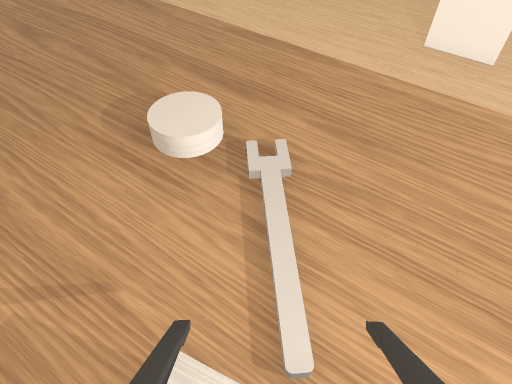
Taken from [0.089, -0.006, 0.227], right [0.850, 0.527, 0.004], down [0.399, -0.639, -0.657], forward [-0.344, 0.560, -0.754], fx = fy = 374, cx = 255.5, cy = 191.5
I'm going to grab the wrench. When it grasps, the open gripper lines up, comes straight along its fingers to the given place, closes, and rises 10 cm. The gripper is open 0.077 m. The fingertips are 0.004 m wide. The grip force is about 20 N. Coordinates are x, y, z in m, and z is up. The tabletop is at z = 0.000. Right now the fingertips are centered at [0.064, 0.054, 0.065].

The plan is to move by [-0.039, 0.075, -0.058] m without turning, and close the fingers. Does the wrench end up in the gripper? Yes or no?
Yes

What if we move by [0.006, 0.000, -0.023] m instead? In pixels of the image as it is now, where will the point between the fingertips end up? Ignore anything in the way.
[287, 349]

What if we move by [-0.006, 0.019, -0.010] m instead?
[284, 294]
